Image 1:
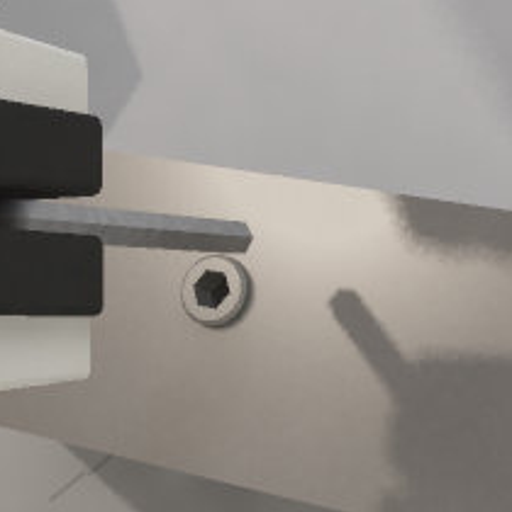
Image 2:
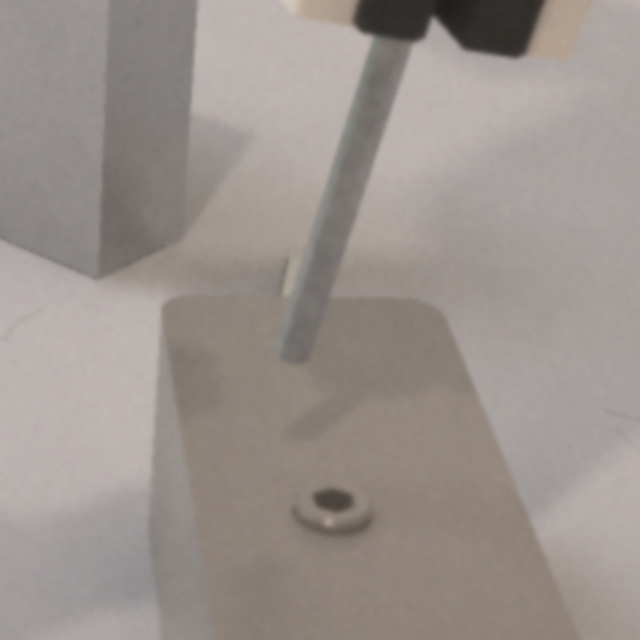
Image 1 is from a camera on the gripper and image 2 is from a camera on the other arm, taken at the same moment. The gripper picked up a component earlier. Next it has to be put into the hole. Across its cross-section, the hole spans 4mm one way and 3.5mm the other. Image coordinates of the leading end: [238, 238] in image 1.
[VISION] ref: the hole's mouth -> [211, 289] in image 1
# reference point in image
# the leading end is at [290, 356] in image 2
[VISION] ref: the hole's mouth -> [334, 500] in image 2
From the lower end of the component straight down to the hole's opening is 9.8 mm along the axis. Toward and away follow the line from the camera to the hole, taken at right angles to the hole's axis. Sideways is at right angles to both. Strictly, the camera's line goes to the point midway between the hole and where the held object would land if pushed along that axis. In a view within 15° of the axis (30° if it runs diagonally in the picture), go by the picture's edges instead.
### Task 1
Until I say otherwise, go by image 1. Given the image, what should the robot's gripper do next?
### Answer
Swing the component's tail end 11° toward the top of the picture, pivoting on its leading end. Roll it 11° clockwise, as seen from its tail end. Shift the component 5.2 mm toward the bottom of the picture and 5.9 mm further from the camera. Then guide it straight in.
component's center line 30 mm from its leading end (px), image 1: [32, 220]
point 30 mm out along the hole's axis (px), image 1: [36, 211]
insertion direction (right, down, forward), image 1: [0.47, 0.19, 0.86]
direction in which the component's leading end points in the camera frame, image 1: [0.52, 0.01, 0.85]
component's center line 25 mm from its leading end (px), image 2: [380, 80]
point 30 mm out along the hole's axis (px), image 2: [374, 167]
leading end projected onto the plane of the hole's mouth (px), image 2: [280, 456]
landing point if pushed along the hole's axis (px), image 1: [286, 262]

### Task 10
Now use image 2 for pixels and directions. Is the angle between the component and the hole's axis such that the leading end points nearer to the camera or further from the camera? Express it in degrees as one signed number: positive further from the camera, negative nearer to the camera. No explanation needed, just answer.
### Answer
-1

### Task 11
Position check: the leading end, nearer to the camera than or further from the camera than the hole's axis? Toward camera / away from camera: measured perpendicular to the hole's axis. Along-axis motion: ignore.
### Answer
further

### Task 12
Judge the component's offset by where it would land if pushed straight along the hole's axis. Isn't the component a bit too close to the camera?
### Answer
No
